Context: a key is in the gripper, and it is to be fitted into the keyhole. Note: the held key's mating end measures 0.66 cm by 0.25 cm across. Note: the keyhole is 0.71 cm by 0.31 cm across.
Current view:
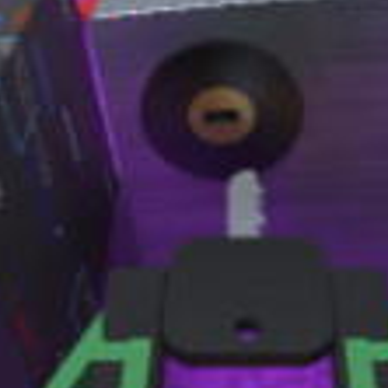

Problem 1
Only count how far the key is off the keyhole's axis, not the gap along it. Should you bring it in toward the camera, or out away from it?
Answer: In toward the camera

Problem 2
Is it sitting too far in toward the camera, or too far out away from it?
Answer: Too far out away from it

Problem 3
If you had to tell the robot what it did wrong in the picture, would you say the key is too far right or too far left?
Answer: I'd say it's too far right.

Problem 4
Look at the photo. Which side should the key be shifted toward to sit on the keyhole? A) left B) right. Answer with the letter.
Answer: A
